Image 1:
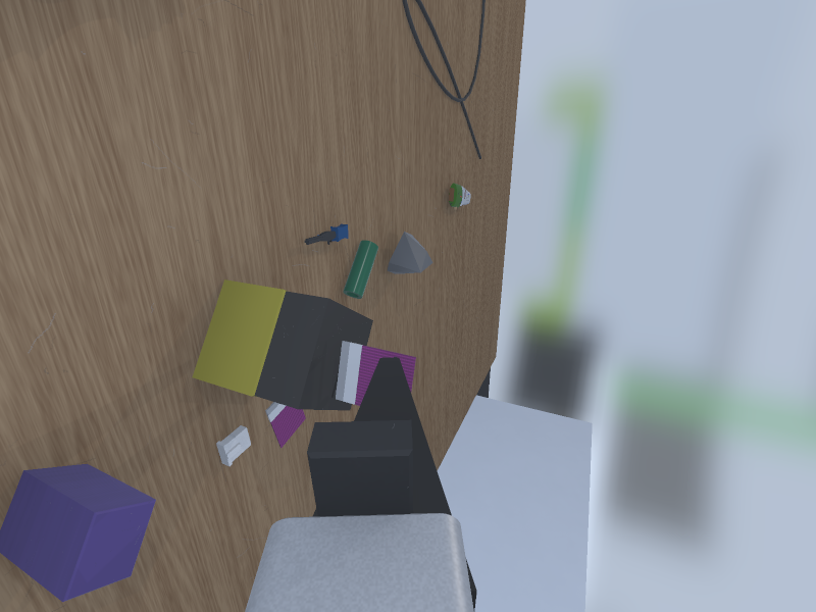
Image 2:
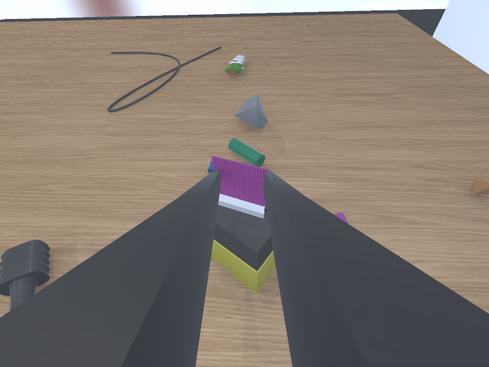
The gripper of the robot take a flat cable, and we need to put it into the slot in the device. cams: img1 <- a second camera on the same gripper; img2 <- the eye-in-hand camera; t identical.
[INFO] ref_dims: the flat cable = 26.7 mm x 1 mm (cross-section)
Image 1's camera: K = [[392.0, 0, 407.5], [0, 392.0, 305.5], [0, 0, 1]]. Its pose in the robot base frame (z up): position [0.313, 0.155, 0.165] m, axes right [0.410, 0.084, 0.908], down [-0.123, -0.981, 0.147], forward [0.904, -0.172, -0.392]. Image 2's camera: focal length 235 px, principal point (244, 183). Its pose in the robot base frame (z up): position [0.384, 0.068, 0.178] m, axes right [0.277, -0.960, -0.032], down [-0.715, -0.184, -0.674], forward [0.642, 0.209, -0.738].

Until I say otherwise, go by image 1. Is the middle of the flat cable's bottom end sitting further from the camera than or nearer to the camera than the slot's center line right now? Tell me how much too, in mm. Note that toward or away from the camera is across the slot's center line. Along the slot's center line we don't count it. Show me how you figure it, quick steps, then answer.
Image 1: leading end at (339, 369), slot at (340, 369)
Image 2: leading end at (240, 210), slot at (254, 203)
Let g be the gap along the axis, d the offset away from image 1's camera, and s the offset downward in image 1
s ≈ 0.5 mm
In image 1 it looks -0.2 mm out along the axis: 0.86 g + 0.51 d = -0.2
In image 2 it looks -7.8 mm across the axis (right is positive): 0.61 d + 0.79 s = -7.8
Solving: g = 7.7 mm, d = -13.4 mm
Final answer: Nearer, 13.4 mm
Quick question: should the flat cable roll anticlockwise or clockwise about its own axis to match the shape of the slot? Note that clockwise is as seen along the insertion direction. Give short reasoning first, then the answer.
Across its leading end, its midline runs from (335, 398) to (342, 341)
Matched to the slot, that would run from (331, 399) to (347, 341)
So it's rolled about 17° anticlockwise
Final answer: Clockwise
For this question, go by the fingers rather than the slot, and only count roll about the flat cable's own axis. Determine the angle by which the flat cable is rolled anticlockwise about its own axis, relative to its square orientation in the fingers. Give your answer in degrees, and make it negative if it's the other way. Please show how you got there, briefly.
Across its leading end, its midline runs from (335, 398) to (342, 341)
Square in the fingers, that would run from (342, 393) to (336, 344)
So it's rolled about 22° clockwise
Final answer: -22
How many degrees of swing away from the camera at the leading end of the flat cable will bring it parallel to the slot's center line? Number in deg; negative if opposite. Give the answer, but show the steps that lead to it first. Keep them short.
If it were straight, the flat cable would be seen about 59° from end-on
It's seen about 61° from end-on
Its rear end leans 61 - 59 = 2° further from the camera, so its leading end points nearer to the camera
Final answer: 2
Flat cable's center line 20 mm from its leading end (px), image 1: (379, 380)
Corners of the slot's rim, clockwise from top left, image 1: (346, 341), (348, 342), (333, 397), (331, 396)
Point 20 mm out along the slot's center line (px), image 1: (376, 378)
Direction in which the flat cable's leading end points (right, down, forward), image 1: [-0.92, -0.16, 0.37]
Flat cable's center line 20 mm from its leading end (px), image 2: (239, 185)
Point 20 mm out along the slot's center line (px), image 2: (254, 180)
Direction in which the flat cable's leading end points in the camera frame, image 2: [0.01, 0.69, 0.72]
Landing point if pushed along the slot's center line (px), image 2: (241, 218)
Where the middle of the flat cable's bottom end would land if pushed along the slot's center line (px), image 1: (324, 366)
